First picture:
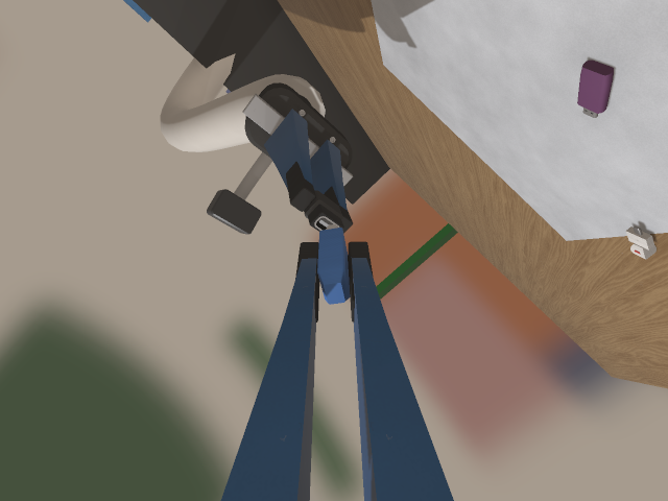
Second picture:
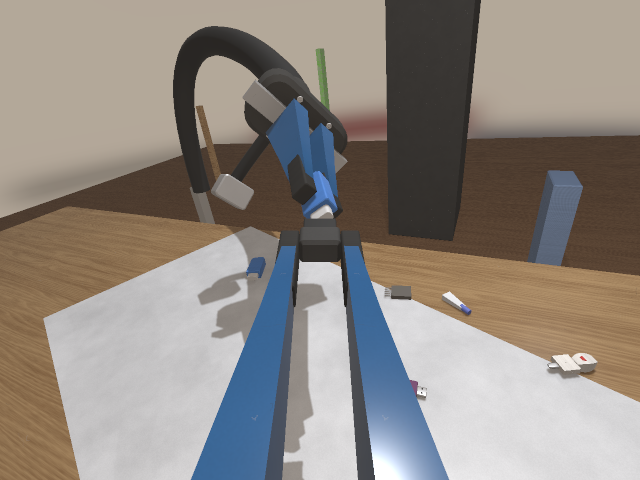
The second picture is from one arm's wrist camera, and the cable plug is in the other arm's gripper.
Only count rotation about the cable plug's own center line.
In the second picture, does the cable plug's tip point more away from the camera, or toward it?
Toward

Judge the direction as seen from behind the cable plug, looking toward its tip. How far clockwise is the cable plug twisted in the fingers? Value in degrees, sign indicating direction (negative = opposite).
-9.9

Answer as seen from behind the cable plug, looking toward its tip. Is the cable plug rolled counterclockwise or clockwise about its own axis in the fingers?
Counterclockwise
